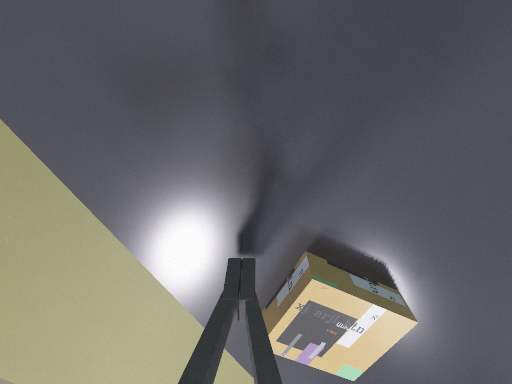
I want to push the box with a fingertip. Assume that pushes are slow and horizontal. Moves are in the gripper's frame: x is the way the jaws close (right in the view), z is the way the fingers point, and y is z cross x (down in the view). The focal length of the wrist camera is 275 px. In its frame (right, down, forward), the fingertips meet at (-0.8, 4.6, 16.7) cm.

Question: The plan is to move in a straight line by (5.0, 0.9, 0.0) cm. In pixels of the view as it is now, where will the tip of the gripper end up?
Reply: (324, 280)

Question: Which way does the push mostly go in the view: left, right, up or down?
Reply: right

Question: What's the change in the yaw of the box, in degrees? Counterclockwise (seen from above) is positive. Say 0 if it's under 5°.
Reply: -22

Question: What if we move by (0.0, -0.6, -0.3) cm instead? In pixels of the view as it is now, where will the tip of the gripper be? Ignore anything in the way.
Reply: (241, 263)

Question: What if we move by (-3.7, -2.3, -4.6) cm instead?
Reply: (146, 300)
